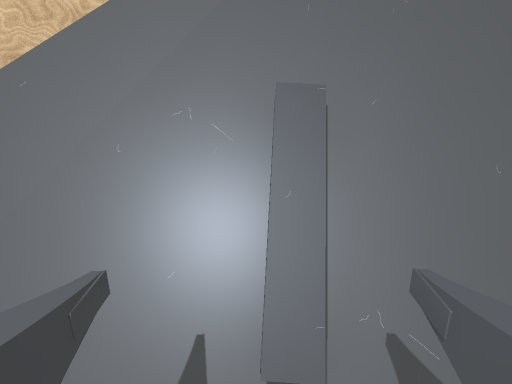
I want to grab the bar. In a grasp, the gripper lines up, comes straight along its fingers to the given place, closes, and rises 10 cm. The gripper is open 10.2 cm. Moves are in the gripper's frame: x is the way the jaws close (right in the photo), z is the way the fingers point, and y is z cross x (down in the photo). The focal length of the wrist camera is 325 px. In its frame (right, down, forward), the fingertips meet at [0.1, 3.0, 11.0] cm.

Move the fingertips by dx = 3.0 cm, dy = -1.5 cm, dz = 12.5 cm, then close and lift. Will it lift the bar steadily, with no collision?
No

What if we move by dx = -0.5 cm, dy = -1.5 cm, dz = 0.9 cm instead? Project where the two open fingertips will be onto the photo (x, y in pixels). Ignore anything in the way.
[99, 229] and [390, 227]

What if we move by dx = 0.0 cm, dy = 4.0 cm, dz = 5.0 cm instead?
[161, 291] and [357, 290]

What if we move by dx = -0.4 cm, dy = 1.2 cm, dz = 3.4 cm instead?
[135, 261] and [363, 259]

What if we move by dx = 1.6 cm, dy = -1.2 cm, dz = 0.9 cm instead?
[159, 237] and [451, 235]

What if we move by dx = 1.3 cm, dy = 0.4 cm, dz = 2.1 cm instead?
[163, 260] and [416, 258]

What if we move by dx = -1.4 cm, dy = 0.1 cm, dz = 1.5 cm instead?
[89, 261] and [357, 259]
